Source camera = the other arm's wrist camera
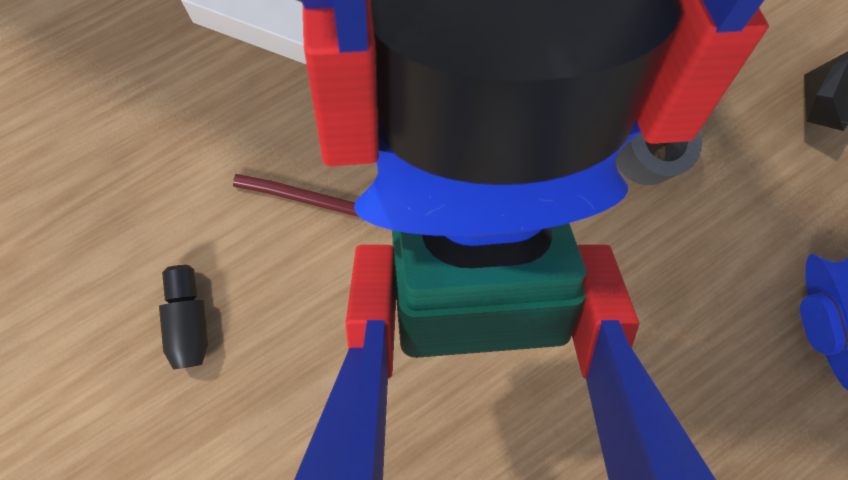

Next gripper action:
Tilt the held fitting's rear end 10 deg to the far side, pivoting on its tip. Move the held fitting 2 mm to the near side. Then push it straight in.
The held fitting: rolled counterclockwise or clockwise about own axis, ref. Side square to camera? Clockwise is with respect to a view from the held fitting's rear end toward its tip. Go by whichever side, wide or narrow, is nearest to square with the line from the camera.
Counterclockwise
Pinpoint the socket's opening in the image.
(487, 231)
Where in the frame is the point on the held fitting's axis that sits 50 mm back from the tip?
(521, 24)
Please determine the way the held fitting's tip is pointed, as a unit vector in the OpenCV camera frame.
[0.00, 0.54, 0.84]
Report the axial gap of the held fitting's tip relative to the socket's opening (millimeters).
4 mm
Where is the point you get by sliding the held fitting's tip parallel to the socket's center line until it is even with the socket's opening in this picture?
(488, 224)
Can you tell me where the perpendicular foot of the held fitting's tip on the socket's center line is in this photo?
(488, 220)
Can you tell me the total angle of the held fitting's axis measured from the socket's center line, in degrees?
10 deg
